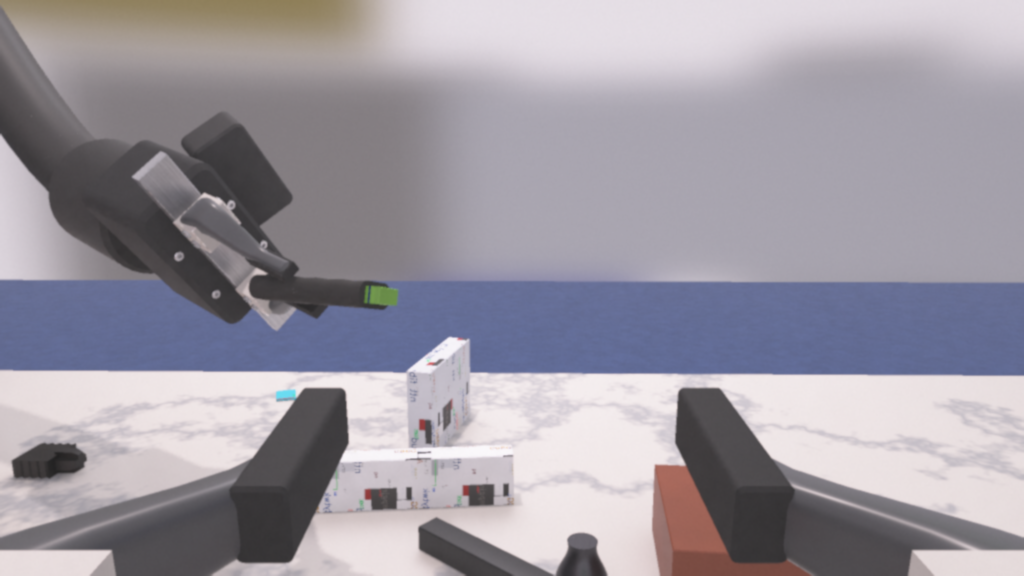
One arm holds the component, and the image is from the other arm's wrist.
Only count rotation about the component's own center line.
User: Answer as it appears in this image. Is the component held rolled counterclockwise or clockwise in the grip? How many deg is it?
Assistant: counterclockwise, 32°
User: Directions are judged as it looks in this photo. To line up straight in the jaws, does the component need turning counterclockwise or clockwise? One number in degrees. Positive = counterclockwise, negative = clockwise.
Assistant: -32
